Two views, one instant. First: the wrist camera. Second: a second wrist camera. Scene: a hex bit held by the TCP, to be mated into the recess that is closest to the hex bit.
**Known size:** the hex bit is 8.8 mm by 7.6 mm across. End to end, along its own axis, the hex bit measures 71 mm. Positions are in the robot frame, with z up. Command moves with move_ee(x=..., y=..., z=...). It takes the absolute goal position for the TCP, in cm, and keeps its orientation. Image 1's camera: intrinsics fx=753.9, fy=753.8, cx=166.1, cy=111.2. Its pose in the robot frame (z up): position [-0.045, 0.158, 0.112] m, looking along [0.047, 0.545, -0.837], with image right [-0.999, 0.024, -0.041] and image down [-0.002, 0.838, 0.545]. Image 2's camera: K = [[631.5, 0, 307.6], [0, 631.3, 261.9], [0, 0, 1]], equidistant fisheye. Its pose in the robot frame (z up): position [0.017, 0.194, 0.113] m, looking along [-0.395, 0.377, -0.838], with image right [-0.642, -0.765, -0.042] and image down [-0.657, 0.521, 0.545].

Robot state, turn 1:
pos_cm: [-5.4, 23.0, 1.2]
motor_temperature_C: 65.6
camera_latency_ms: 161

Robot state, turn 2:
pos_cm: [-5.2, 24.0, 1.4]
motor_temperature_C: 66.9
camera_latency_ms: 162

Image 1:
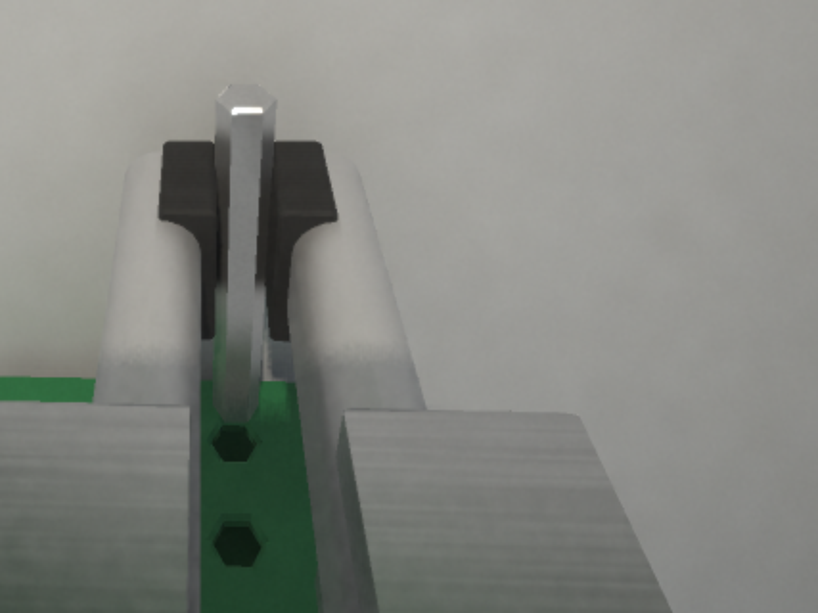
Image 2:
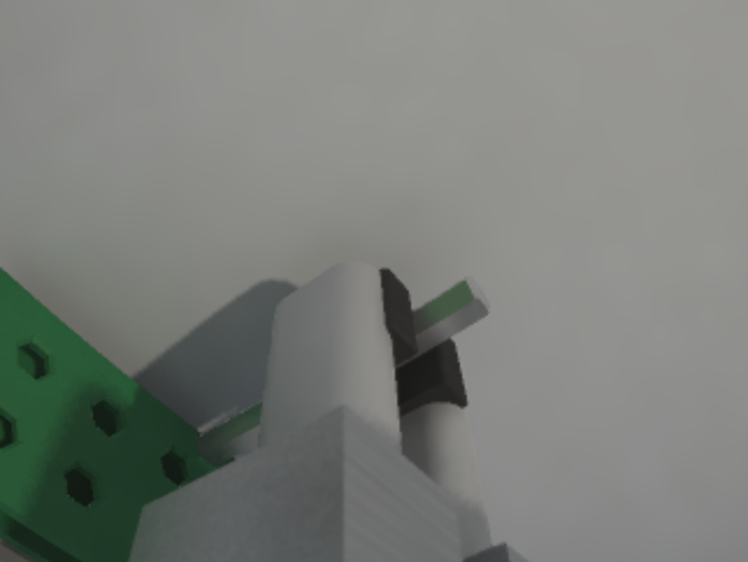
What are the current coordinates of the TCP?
[-5.2, 24.0, 1.4]
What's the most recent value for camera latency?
162 ms
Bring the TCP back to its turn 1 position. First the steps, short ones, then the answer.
Now at [-5.2, 24.0, 1.4]
Move by [-0.2, -1.0, -0.2]
x: -5.2 - 0.2 = -5.4
y: 24.0 - 1.0 = 23.0
z: 1.4 - 0.2 = 1.2
So: move_ee(x=-5.4, y=23.0, z=1.2)
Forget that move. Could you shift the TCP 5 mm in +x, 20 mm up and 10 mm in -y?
move_ee(x=-4.7, y=23.0, z=3.4)
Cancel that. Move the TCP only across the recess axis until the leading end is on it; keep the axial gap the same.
move_ee(x=-5.2, y=24.0, z=1.4)
